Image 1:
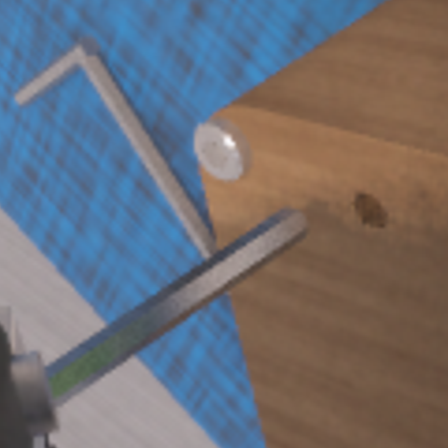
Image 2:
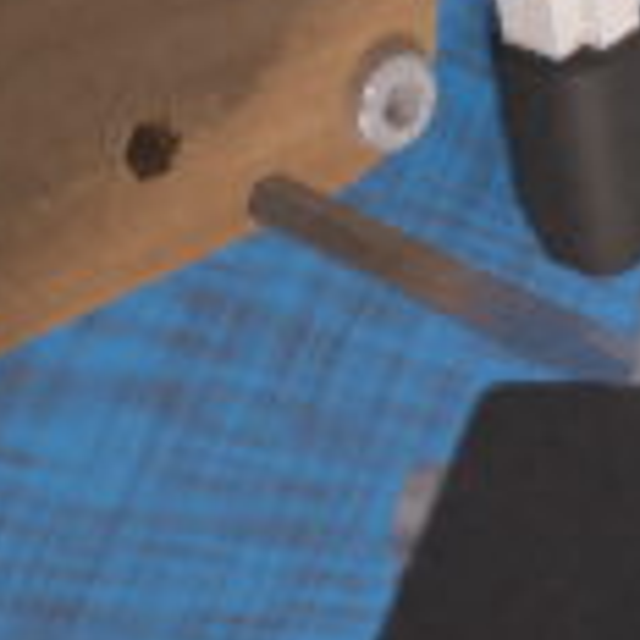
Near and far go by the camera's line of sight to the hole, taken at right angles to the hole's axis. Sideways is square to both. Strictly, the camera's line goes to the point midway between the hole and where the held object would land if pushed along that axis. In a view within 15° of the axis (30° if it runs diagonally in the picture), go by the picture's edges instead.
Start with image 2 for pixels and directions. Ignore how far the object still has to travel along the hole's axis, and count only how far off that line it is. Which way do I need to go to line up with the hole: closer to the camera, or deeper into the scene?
Closer to the camera.
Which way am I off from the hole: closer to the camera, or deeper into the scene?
Deeper into the scene.
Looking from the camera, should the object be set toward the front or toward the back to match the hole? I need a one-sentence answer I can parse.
It should be set toward the front.
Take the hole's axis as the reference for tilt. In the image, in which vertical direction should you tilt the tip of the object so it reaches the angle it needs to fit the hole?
Down
